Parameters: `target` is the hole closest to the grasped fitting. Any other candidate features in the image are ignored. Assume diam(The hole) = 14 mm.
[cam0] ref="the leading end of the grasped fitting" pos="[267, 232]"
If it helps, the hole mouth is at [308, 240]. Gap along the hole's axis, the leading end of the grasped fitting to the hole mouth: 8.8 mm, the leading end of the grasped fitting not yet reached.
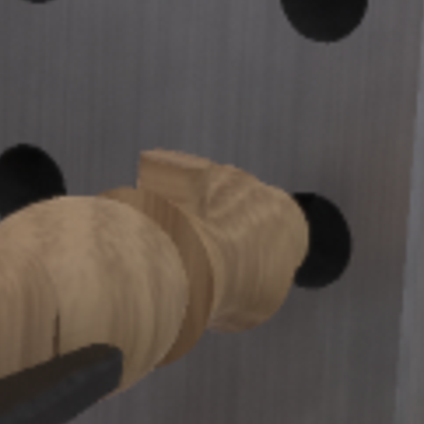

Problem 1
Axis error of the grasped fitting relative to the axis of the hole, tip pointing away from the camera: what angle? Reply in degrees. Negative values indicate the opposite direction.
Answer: 0
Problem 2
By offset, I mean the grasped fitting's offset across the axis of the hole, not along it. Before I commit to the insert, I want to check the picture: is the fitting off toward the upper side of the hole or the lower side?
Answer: It's off toward the upper side in the picture.
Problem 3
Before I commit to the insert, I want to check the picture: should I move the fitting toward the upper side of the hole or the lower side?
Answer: Move it toward the lower side in the picture.
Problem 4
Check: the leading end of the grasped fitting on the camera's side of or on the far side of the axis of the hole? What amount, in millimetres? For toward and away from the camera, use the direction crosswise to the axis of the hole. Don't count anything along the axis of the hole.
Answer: 0 mm
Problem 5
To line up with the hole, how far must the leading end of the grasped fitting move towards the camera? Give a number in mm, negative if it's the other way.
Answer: 0
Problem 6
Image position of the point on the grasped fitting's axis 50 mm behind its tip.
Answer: [54, 306]
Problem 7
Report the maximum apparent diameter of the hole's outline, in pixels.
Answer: 98 px
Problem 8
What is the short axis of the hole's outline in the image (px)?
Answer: 85 px
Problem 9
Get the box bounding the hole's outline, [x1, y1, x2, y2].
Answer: [265, 191, 351, 288]
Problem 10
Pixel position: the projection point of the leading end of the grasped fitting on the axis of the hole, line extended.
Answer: [277, 251]
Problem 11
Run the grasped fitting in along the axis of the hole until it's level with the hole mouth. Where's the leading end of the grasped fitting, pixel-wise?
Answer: [298, 221]
